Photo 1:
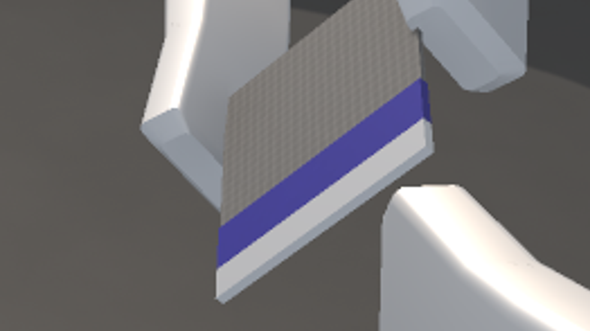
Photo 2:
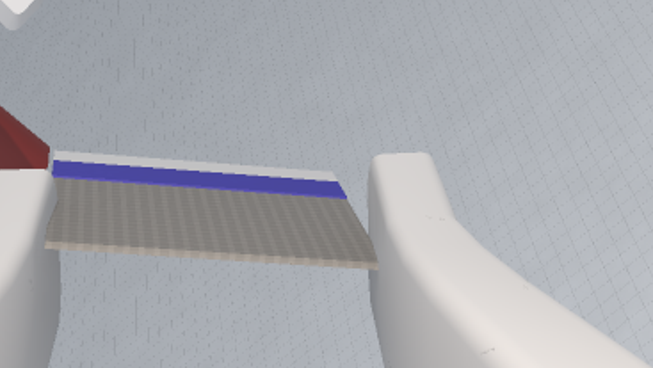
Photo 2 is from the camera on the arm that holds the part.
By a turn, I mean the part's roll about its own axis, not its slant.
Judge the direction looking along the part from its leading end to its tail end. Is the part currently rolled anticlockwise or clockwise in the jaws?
Anticlockwise
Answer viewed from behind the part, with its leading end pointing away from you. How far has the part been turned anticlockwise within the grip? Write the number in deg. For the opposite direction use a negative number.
-8
